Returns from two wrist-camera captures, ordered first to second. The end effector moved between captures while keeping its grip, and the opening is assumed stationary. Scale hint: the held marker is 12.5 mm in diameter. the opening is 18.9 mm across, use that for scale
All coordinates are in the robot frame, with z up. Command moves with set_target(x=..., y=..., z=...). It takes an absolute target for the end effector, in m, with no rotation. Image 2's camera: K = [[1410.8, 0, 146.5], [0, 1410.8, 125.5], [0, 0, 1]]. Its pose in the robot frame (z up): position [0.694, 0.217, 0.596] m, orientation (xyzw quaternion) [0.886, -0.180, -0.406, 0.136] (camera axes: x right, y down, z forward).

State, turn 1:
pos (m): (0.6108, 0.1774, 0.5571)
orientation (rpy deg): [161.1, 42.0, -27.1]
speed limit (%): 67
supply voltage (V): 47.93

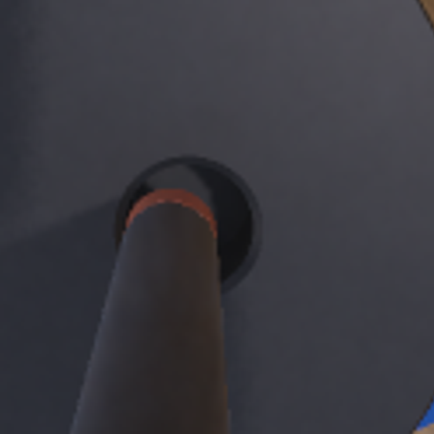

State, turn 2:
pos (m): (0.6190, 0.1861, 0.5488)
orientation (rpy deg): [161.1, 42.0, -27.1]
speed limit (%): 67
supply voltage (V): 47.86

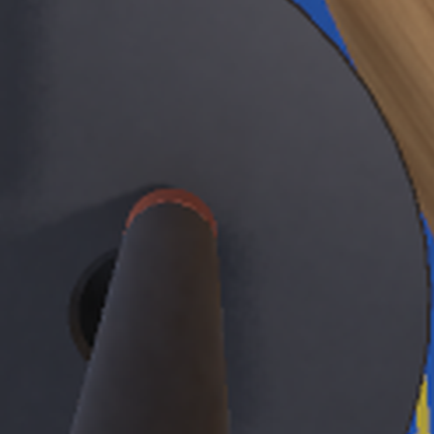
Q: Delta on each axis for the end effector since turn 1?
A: (0.0082, 0.0087, -0.0083)
